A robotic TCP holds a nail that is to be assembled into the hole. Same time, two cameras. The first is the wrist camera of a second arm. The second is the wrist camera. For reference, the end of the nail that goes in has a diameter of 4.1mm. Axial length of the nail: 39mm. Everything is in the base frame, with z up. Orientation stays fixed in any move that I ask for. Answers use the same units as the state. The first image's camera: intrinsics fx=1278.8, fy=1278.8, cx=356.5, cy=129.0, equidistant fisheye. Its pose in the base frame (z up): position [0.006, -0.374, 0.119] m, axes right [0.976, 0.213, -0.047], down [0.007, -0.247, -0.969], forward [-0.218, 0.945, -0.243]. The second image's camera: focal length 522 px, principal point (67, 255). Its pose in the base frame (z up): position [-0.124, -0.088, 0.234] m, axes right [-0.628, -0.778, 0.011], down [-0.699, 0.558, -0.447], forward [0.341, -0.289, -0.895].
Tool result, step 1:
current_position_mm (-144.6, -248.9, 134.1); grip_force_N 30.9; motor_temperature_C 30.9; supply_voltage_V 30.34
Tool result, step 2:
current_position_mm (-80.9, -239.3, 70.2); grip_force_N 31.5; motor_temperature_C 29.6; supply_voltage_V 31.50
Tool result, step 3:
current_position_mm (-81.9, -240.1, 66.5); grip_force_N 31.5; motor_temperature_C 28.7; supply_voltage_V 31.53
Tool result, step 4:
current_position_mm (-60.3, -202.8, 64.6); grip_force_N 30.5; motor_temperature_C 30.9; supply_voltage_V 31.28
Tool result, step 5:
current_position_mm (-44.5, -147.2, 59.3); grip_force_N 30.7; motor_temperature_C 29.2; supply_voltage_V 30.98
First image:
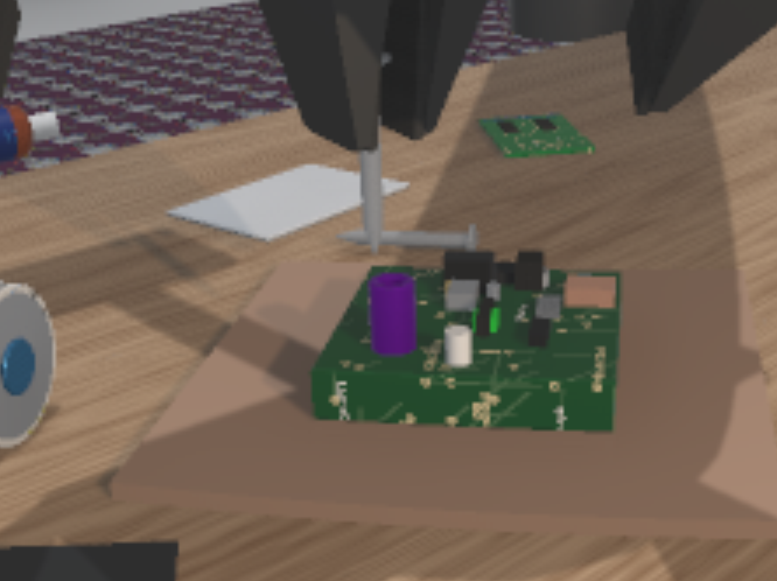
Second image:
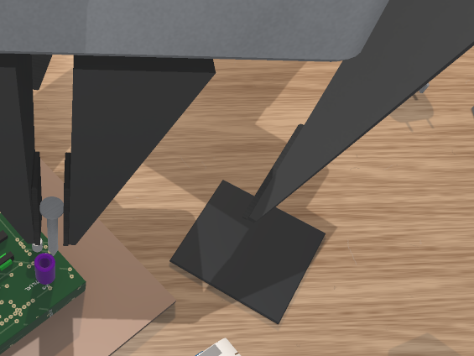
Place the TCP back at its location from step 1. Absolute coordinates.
(-144.6, -248.9, 134.1)
